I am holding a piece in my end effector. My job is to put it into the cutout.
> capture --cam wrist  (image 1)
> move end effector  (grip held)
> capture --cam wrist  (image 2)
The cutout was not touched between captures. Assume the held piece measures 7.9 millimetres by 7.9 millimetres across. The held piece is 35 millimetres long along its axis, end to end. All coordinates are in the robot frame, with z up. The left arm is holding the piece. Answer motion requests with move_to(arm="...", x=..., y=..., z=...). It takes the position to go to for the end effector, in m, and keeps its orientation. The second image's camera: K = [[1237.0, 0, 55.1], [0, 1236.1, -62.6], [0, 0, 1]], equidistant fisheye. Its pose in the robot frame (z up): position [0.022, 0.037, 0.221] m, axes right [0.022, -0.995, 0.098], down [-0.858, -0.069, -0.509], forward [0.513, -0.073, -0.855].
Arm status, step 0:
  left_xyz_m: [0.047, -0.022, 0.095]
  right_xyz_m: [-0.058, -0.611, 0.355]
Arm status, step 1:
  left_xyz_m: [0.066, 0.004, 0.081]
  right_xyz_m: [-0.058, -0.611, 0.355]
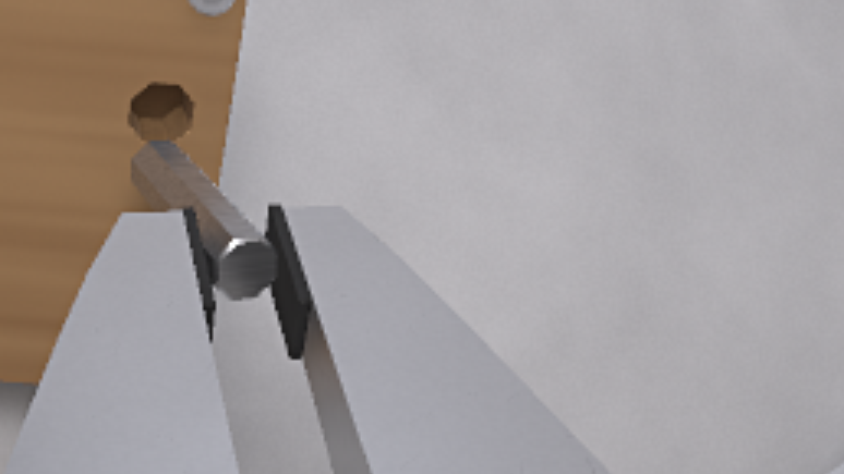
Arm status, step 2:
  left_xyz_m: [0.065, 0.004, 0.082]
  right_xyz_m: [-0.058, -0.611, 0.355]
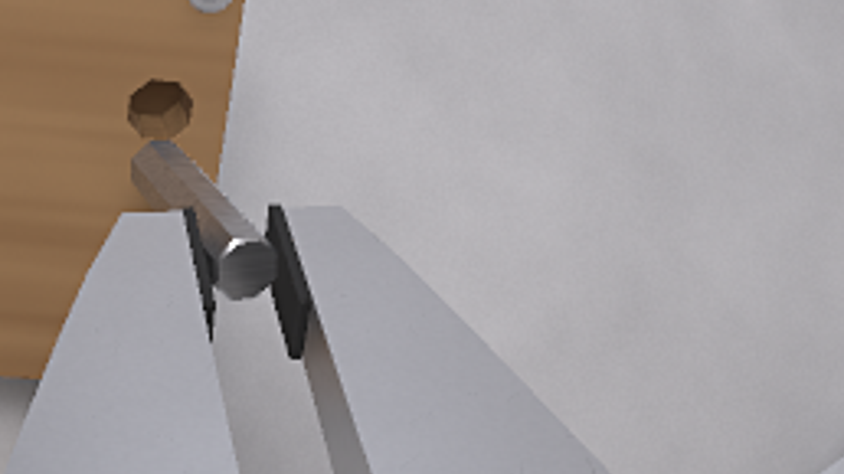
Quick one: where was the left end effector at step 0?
[0.047, -0.022, 0.095]
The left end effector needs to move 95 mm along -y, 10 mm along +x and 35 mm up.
move_to(arm="left", x=0.075, y=-0.091, z=0.117)
